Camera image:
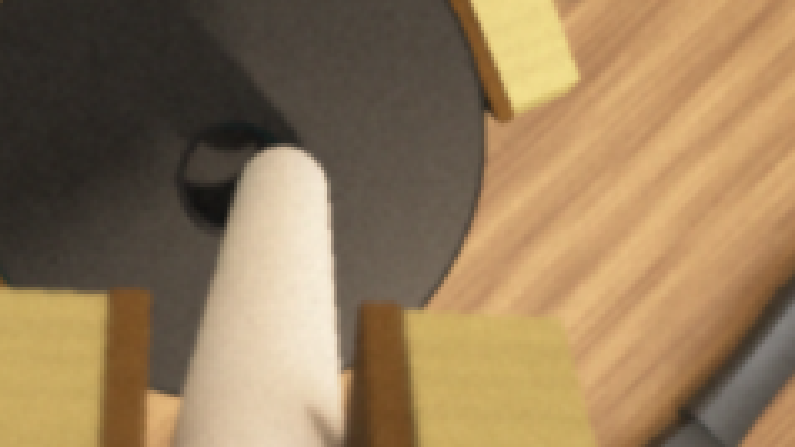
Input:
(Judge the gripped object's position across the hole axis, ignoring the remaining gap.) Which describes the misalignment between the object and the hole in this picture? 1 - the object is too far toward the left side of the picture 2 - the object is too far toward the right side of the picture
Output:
2
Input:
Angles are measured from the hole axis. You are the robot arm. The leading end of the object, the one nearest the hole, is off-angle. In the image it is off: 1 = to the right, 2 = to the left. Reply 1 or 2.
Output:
1
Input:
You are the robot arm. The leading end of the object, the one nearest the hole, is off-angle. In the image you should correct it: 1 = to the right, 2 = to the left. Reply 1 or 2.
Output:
2
